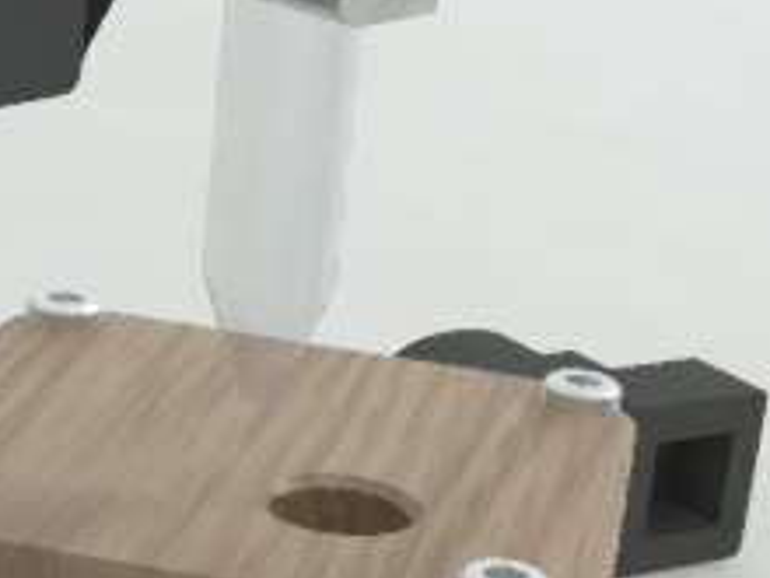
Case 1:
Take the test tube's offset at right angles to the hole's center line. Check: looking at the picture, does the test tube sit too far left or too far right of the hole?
Too far left
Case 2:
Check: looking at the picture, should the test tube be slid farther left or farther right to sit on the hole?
Farther right
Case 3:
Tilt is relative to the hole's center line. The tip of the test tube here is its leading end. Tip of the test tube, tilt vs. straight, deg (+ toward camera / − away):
3°
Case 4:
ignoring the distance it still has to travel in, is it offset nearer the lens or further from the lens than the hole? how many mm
further from the lens, 1.6 mm
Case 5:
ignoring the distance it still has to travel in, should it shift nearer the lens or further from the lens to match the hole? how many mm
nearer the lens, 1.6 mm
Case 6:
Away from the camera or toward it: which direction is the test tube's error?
Away from the camera.
